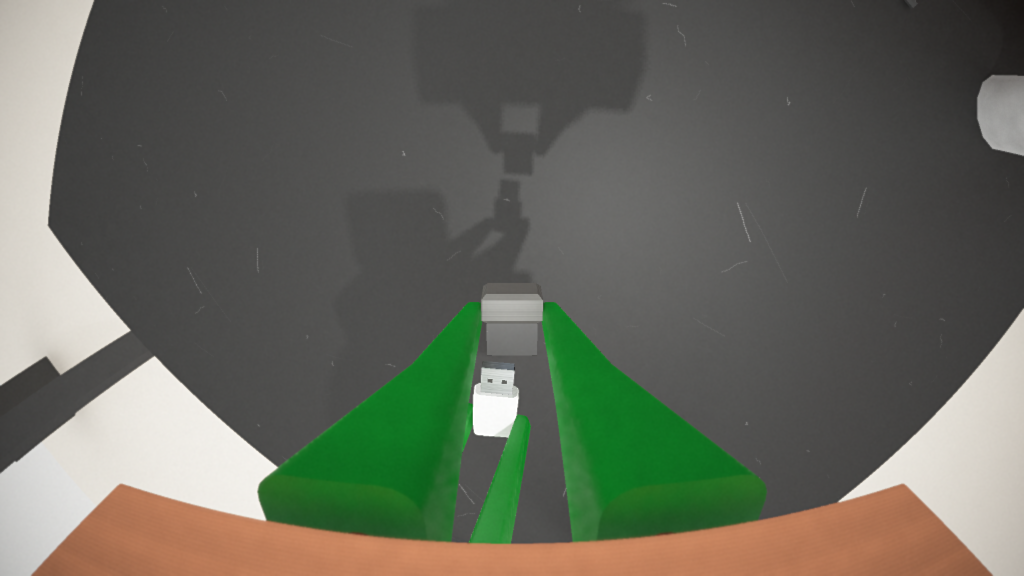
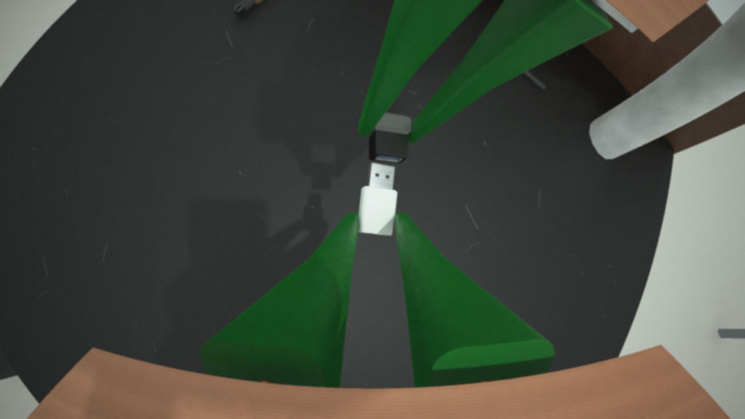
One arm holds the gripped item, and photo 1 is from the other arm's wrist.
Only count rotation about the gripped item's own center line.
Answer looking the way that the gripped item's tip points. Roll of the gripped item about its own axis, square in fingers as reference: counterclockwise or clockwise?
Clockwise
